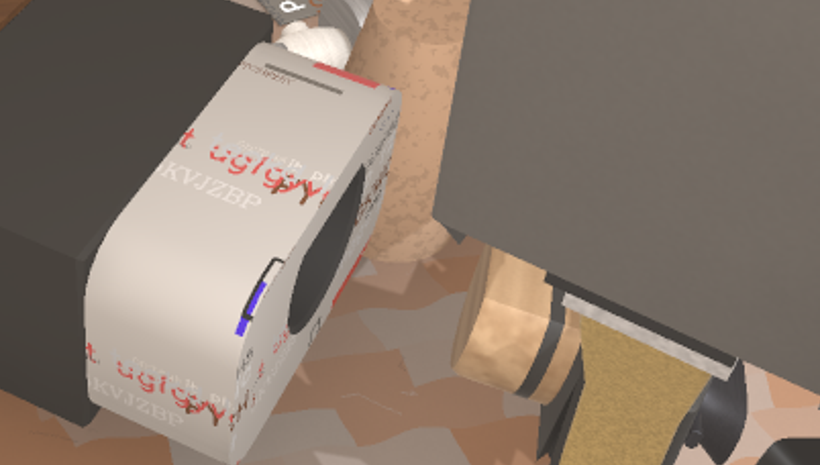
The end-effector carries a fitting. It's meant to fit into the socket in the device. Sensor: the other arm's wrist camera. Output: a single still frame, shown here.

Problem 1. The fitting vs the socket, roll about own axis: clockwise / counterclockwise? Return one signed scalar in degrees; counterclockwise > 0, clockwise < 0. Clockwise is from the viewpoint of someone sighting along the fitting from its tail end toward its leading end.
-12
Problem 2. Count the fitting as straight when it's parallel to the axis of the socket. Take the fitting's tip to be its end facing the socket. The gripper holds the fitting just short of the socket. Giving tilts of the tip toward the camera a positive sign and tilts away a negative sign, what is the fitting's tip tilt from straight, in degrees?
+11°
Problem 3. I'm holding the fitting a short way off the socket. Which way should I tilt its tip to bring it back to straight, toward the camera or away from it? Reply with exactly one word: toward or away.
away
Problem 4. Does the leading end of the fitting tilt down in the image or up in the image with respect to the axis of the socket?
down
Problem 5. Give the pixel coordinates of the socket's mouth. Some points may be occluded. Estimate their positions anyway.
(327, 248)
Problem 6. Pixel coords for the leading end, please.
(476, 293)
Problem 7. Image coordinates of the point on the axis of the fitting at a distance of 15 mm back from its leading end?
(556, 320)
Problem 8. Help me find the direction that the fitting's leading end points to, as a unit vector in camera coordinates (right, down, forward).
[-0.95, -0.32, 0.08]
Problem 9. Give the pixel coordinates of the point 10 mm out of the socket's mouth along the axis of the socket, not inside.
(377, 268)
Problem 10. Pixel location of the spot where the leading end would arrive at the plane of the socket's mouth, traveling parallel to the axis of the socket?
(331, 235)
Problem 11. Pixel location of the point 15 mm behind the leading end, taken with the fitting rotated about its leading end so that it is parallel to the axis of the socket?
(555, 325)
